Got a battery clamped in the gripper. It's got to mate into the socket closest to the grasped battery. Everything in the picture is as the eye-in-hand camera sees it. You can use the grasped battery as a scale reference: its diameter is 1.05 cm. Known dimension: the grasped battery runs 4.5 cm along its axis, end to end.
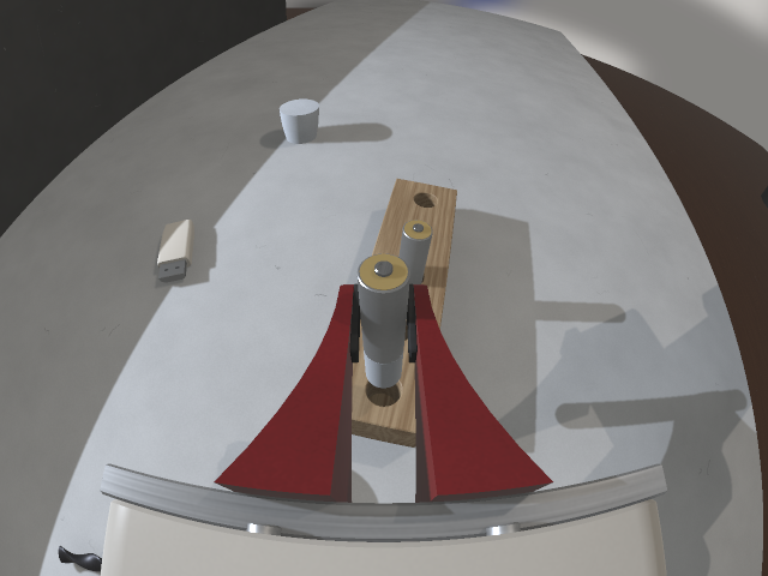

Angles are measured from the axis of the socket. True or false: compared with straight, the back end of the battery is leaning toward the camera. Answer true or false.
false

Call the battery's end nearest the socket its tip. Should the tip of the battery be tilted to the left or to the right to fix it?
The tip should be tilted to the left.

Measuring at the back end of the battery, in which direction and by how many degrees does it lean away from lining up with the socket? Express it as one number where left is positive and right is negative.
+4°

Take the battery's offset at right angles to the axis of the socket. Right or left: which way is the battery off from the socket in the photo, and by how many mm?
Left, 1.0 mm

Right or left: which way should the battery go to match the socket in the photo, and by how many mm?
Right, 1.0 mm
